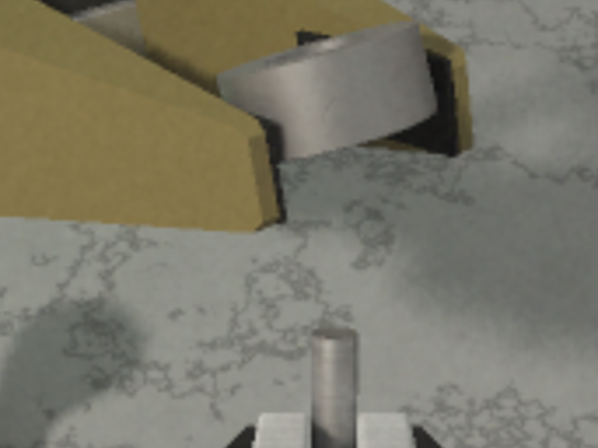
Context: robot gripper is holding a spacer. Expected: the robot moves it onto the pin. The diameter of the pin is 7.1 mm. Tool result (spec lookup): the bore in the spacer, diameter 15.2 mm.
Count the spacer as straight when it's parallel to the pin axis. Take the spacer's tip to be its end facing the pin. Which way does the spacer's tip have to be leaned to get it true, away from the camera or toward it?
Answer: Toward
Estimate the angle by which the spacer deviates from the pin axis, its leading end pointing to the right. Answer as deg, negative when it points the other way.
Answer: 15
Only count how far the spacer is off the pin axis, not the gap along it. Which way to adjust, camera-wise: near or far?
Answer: Far.
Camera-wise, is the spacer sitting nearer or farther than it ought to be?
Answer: nearer
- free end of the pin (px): (334, 332)
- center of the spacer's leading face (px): (338, 134)
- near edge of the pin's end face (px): (334, 339)
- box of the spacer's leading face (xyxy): [241, 105, 438, 166]
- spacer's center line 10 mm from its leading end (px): (320, 63)
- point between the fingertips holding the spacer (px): (368, 140)
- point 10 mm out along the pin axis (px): (334, 267)
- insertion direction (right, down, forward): [0.00, 0.96, 0.28]
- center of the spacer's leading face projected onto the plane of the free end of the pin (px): (338, 341)
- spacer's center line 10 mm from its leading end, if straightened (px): (339, 61)
